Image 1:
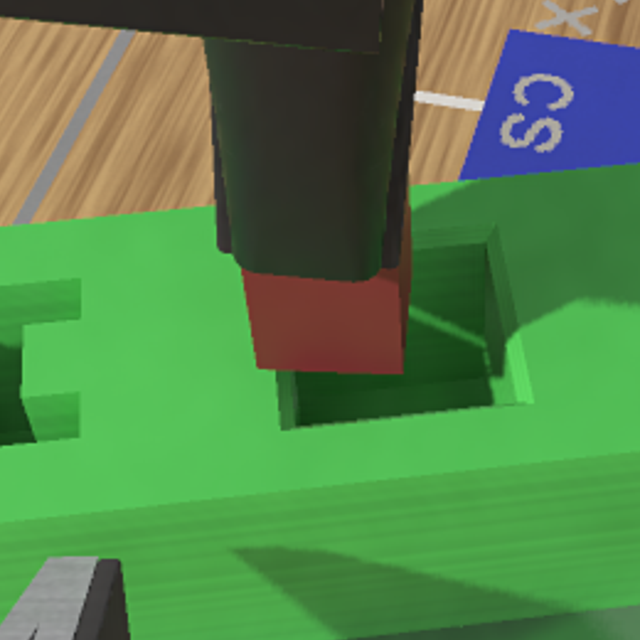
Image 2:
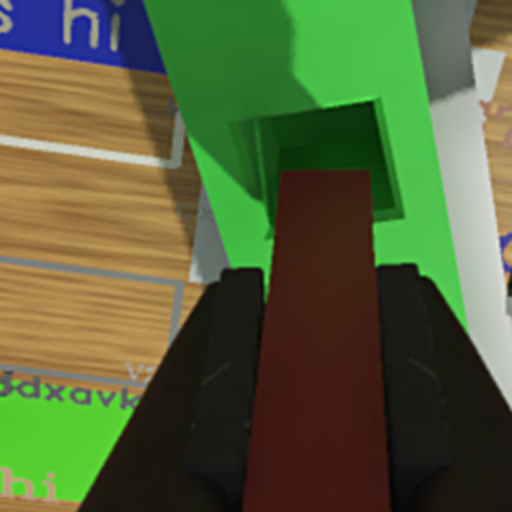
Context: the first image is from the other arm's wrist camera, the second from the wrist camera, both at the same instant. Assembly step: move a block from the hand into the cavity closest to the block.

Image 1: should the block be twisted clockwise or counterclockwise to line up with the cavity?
counterclockwise
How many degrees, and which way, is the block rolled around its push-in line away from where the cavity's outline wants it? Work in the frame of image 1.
11° clockwise.
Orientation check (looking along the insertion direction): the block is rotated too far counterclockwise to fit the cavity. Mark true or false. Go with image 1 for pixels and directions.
False
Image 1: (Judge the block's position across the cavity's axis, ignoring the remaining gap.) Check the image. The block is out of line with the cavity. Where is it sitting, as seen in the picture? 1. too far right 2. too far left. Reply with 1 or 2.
2
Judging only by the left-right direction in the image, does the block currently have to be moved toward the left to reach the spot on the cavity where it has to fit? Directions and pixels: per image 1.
No
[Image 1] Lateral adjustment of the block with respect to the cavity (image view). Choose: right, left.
Right
